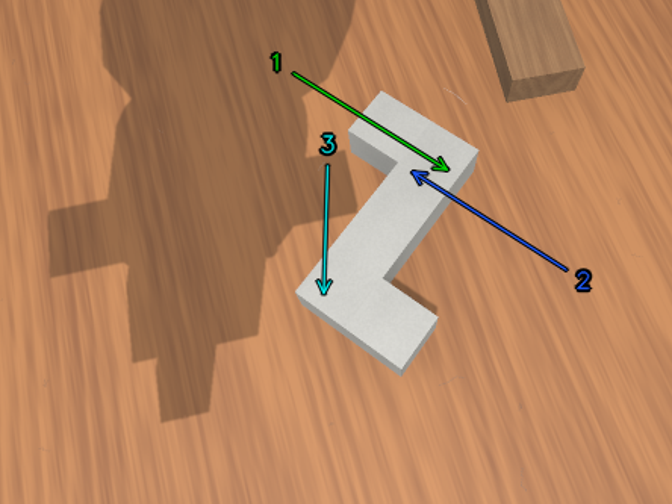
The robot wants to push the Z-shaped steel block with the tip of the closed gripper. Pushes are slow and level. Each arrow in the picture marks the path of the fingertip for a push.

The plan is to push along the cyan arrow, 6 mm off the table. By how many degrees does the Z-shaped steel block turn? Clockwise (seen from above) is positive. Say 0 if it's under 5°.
-15
